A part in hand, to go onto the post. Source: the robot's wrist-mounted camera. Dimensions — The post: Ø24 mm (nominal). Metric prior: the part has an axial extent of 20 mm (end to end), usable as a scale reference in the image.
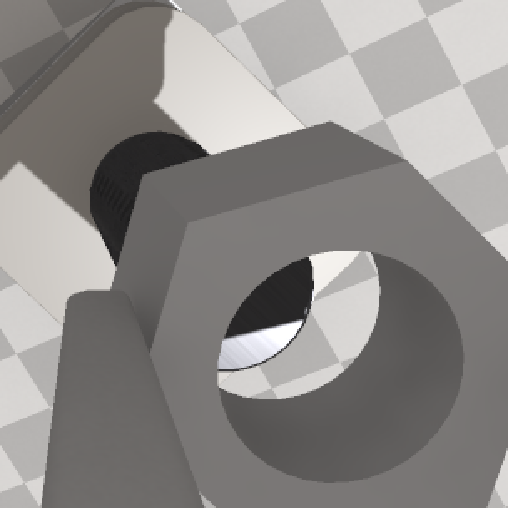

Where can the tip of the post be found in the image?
[228, 292]
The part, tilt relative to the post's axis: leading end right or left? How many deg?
Left, 3 deg
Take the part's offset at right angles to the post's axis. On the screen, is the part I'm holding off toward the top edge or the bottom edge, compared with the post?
top
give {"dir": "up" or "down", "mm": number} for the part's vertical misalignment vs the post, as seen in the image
{"dir": "up", "mm": 6}
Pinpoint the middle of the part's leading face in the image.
[274, 300]
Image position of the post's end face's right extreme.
[309, 294]
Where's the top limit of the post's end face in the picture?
[232, 215]
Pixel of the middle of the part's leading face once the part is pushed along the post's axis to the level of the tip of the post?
[232, 250]
